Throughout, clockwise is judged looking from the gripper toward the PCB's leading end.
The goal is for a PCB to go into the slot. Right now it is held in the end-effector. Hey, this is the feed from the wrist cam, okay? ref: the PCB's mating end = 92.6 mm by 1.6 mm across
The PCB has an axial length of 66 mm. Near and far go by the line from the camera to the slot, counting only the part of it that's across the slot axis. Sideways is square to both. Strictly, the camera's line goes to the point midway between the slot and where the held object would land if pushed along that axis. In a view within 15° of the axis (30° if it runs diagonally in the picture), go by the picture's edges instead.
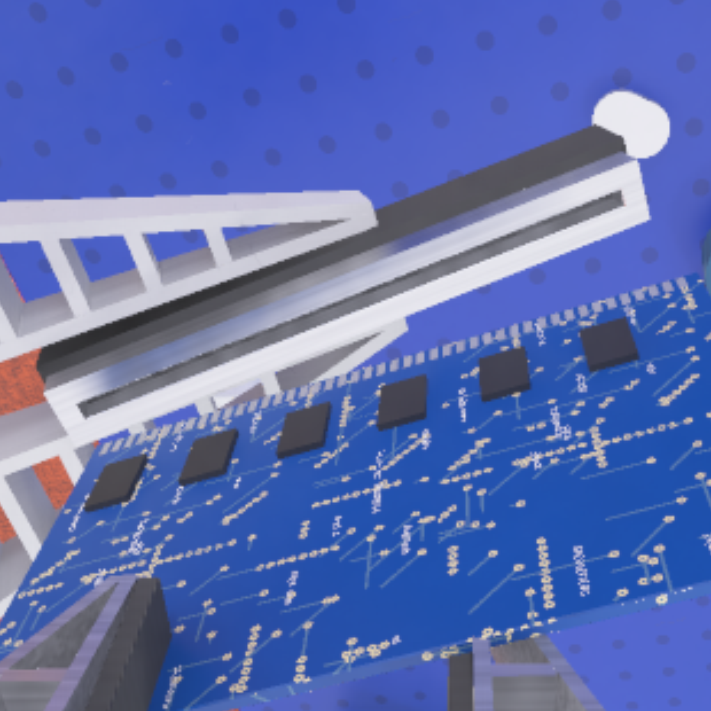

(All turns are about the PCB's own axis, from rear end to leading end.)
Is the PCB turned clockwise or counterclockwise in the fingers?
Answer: Counterclockwise
